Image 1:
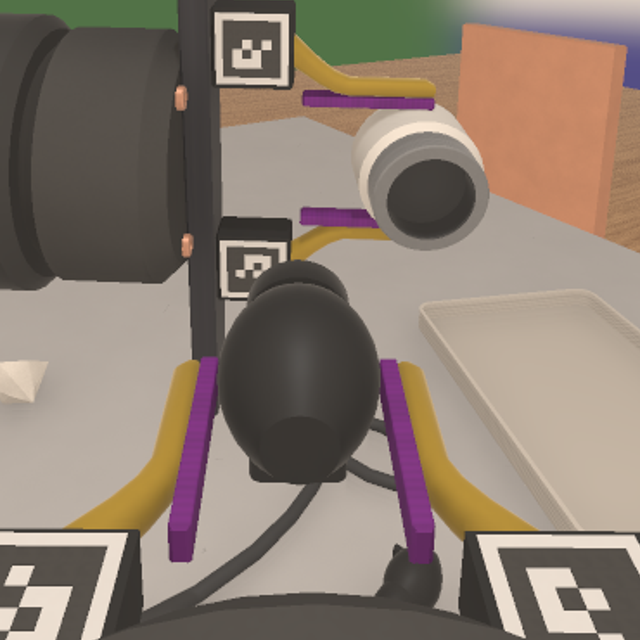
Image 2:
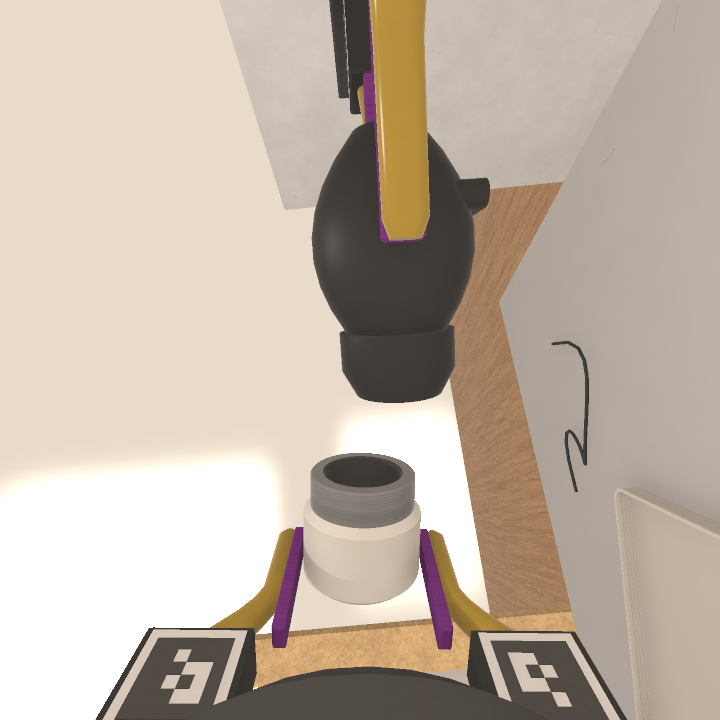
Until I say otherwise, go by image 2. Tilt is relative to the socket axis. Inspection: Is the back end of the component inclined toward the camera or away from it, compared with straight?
The back end is inclined 3° toward the camera.
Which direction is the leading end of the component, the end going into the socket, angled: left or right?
right
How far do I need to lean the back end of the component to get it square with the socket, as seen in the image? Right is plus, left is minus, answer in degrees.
4°
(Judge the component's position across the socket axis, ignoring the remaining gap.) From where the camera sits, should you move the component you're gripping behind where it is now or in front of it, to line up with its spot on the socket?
Behind
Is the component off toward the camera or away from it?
toward
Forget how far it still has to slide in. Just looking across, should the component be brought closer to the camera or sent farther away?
farther away
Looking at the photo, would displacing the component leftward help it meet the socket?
Yes
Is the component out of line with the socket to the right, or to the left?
right
